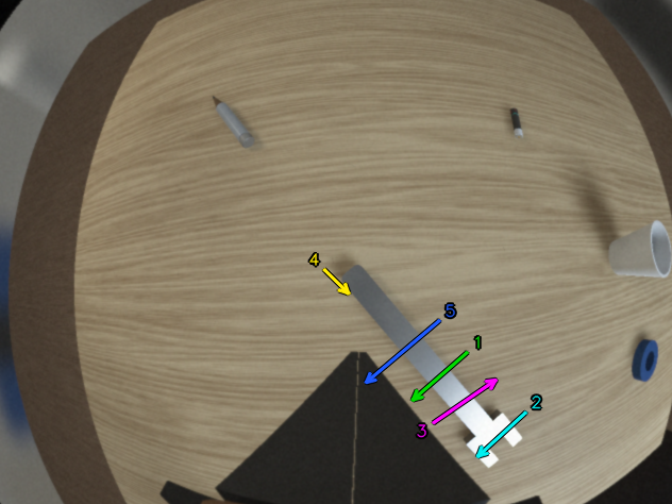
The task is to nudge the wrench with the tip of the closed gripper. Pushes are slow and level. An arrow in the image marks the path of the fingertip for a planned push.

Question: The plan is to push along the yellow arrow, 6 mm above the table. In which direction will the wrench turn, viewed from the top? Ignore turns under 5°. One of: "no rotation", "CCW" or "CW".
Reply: no rotation
